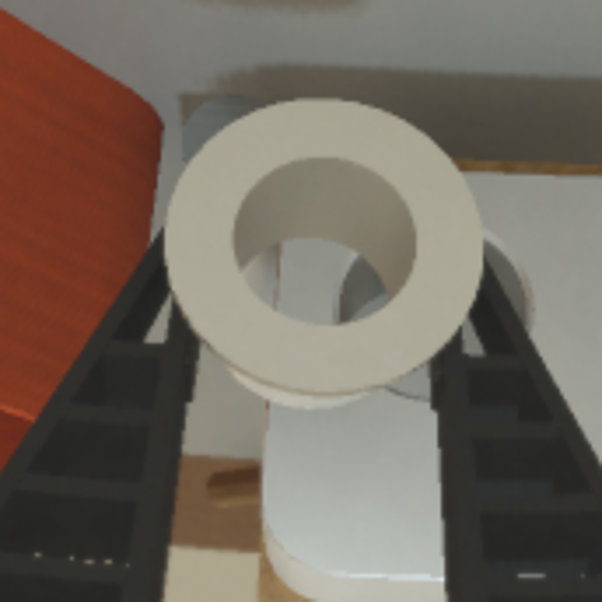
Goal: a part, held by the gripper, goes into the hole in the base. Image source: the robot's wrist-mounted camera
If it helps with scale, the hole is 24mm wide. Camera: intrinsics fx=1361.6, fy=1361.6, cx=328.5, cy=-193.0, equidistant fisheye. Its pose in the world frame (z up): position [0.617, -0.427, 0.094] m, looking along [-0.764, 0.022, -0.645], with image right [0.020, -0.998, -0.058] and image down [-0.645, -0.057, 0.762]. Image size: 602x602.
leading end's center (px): (310, 310)
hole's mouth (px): (434, 306)
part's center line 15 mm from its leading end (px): (320, 264)
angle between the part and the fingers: 62°
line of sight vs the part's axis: 19°
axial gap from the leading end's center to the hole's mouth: 18.9 mm
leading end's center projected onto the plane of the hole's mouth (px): (309, 359)
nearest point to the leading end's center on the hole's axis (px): (448, 252)
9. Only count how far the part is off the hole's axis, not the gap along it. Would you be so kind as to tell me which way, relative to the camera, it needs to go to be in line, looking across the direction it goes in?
Away from the camera
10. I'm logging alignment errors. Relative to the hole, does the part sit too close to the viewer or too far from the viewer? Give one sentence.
It sits too close to the viewer.
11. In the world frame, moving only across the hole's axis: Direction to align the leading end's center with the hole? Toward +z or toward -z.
-z
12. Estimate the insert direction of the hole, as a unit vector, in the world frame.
[-1.00, 0.00, 0.00]
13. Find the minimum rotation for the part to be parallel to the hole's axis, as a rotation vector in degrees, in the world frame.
[0, 0, 3]
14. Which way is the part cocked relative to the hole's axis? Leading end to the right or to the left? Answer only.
left
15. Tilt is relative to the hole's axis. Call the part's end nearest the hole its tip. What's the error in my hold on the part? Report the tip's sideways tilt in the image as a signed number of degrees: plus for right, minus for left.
-3°
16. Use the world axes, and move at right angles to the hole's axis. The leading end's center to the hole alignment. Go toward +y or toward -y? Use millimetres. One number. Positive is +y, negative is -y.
-15.3
